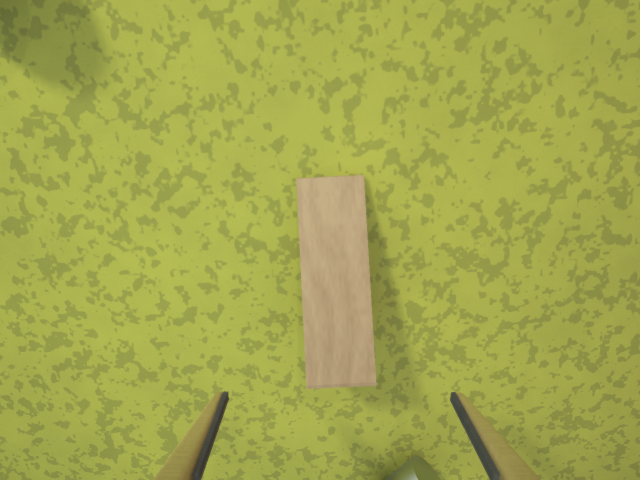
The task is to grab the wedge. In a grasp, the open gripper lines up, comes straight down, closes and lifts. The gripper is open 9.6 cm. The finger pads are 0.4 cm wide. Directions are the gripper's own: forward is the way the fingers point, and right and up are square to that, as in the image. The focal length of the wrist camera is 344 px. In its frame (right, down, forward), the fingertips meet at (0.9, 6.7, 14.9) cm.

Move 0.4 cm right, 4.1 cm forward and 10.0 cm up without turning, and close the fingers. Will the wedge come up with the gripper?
No

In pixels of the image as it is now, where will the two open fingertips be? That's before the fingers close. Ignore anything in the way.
(244, 154) and (449, 156)

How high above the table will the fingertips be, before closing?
1.5 cm

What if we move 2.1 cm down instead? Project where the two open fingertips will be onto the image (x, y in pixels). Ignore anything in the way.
(232, 433) and (445, 434)

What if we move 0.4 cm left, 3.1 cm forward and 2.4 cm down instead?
(239, 391) and (417, 391)
